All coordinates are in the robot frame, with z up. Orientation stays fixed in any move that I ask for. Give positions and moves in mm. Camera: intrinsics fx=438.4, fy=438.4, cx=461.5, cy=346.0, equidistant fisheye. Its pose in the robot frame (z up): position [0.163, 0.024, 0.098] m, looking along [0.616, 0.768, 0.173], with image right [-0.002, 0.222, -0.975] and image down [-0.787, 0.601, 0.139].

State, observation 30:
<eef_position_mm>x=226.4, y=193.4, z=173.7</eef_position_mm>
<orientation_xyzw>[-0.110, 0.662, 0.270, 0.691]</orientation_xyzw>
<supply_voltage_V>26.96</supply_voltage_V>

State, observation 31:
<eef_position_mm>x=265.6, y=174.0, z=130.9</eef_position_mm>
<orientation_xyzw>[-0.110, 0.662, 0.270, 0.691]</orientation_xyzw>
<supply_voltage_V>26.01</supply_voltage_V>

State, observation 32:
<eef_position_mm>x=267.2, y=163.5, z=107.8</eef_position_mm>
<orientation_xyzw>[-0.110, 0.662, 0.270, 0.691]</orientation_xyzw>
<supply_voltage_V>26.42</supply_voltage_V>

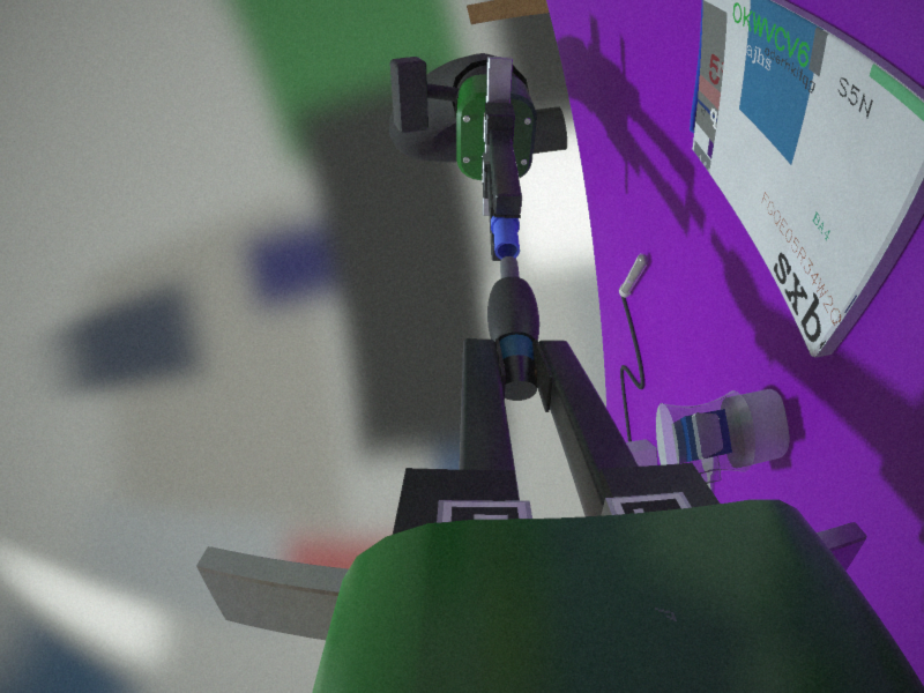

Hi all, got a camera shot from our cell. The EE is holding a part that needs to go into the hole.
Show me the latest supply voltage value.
26.42 V
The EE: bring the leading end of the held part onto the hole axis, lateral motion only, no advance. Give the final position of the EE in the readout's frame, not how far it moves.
x=267.2, y=163.7, z=107.9
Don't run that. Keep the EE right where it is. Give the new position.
x=267.2, y=163.5, z=107.8
